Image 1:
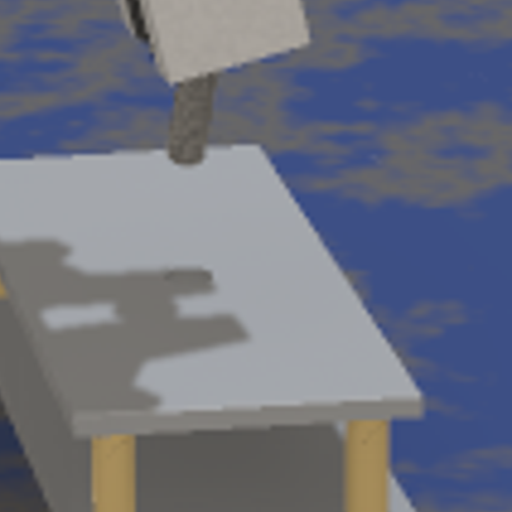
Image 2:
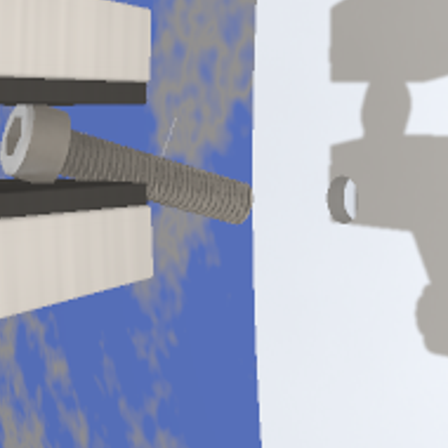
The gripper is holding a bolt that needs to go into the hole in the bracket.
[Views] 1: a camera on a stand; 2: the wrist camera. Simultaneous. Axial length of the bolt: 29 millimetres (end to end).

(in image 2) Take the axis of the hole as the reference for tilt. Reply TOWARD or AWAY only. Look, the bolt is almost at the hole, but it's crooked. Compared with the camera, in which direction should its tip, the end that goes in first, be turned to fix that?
AWAY

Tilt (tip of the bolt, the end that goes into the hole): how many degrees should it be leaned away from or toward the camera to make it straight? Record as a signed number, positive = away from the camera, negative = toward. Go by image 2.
4°
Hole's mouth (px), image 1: (189, 275)
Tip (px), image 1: (185, 156)
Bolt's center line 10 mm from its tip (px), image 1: (195, 89)
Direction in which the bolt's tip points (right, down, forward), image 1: [-0.03, 0.87, 0.49]
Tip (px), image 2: (241, 204)
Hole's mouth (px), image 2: (342, 199)
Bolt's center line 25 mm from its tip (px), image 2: (45, 145)
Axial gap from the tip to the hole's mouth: 16 mm
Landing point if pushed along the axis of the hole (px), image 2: (344, 196)
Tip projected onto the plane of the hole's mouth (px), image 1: (187, 276)

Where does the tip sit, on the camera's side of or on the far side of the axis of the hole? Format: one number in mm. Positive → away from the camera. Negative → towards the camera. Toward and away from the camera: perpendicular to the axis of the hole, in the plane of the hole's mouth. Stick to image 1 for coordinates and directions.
0
